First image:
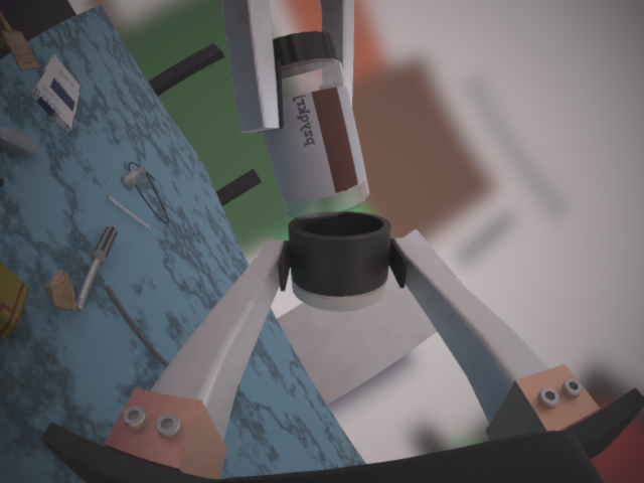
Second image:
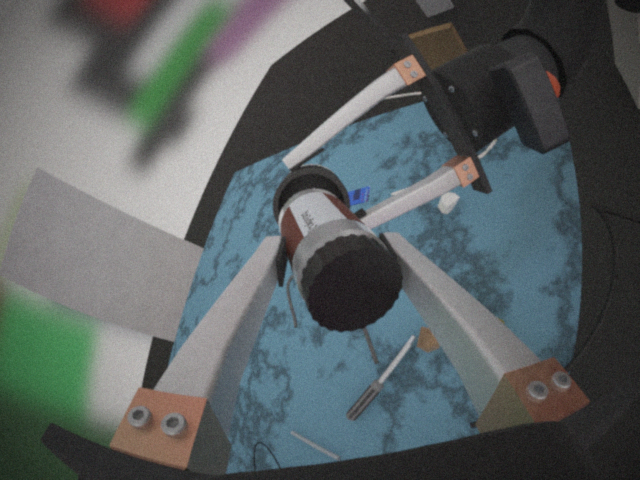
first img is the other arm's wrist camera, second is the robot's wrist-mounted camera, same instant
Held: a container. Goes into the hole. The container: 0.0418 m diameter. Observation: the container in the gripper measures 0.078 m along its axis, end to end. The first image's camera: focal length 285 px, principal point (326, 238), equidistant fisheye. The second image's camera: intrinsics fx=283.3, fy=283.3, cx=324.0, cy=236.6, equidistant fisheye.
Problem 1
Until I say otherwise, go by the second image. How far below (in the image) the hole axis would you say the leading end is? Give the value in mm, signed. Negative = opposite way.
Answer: 6.4
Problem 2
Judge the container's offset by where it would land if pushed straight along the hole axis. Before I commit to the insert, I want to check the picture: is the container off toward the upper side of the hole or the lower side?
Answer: It's off toward the lower side in the picture.
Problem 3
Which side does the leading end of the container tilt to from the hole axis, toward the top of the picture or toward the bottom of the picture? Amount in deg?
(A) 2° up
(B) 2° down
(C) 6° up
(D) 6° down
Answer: C
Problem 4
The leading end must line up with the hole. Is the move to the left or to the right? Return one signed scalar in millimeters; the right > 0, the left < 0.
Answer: -0.3
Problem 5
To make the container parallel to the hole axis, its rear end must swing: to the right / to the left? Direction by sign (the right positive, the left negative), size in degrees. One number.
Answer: -13
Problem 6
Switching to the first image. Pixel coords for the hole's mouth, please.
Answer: (339, 222)
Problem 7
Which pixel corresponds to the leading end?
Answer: (327, 203)
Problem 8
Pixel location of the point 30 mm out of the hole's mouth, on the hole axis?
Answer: (339, 160)
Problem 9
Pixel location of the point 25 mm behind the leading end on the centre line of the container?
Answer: (315, 154)
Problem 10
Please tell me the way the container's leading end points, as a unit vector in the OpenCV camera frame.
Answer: [0.23, 0.87, 0.43]
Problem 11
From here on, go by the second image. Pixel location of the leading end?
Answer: (311, 220)
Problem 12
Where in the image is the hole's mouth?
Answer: (311, 207)
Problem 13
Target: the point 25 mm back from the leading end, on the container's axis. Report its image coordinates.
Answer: (322, 237)
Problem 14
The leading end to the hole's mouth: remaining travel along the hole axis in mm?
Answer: 8.9 mm
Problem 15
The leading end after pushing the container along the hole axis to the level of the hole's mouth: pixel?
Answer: (311, 216)
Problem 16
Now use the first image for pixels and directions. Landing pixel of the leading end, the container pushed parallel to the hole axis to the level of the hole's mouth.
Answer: (328, 220)
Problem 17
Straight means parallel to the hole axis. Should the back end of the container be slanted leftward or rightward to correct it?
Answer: It should be slanted rightward.
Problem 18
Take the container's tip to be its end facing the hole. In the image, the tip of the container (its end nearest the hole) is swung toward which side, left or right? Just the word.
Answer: right
